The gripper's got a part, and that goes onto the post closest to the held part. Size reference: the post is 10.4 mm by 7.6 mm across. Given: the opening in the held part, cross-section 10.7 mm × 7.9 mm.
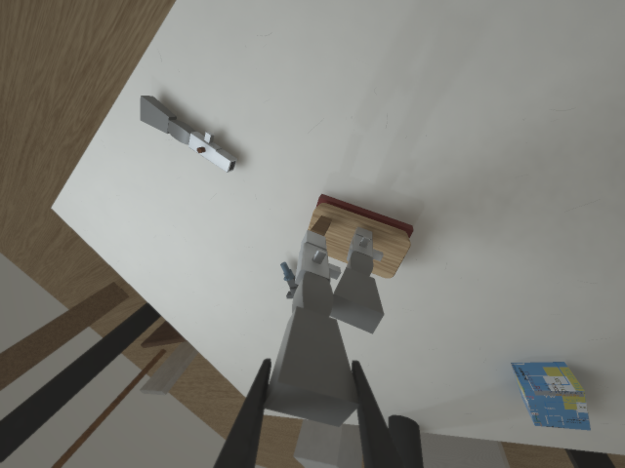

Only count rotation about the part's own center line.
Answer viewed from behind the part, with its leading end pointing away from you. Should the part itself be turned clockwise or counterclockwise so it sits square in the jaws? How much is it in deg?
23 degrees counterclockwise
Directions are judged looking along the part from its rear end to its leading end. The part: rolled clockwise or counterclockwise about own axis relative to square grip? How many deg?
23 degrees clockwise
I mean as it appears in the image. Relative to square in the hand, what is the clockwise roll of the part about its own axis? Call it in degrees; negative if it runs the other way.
23
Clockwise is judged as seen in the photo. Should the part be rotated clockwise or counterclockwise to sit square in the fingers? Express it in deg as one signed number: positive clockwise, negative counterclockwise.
-23
